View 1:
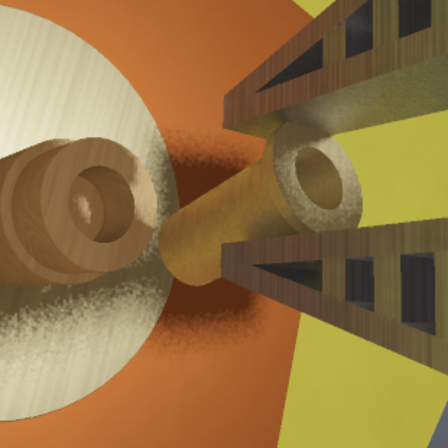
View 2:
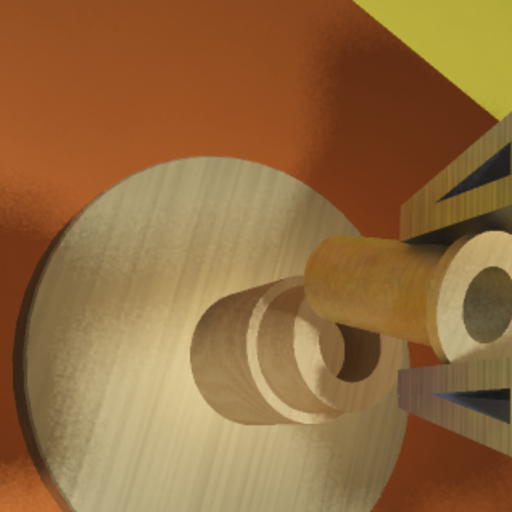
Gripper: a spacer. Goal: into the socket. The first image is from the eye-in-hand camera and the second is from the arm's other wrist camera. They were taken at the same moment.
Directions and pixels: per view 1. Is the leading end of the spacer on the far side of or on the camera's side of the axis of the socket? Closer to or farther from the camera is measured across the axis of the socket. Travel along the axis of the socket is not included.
Far side
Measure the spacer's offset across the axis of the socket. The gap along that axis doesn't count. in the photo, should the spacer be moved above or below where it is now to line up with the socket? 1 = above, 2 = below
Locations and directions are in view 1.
1
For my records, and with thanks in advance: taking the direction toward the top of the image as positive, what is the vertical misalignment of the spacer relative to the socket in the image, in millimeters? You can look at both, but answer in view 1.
-10 mm
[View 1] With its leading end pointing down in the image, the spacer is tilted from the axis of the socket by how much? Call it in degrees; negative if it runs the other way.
+15
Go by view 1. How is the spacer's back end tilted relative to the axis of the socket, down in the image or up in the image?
Up
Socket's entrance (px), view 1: [102, 204]
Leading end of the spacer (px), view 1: [190, 248]
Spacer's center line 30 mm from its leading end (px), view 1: [311, 182]
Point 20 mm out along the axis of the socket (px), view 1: [169, 190]
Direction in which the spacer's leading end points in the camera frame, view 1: [-0.60, 0.32, 0.73]
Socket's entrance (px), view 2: [351, 343]
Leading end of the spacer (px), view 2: [339, 278]
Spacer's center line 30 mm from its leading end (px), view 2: [480, 303]
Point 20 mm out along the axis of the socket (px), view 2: [429, 331]
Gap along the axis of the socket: 11 mm
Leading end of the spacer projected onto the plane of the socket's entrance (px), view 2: [299, 289]
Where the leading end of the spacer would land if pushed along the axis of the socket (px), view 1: [152, 252]
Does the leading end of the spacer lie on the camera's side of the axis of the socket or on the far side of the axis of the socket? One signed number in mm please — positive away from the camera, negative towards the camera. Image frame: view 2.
-9
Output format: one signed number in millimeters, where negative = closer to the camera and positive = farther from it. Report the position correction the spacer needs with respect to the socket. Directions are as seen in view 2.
9
